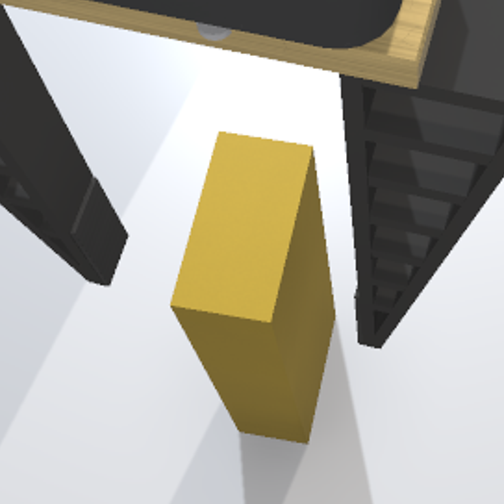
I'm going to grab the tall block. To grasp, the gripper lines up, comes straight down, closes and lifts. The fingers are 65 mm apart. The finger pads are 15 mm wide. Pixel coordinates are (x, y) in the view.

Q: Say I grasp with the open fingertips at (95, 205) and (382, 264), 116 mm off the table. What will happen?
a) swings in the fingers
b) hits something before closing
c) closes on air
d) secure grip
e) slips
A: c
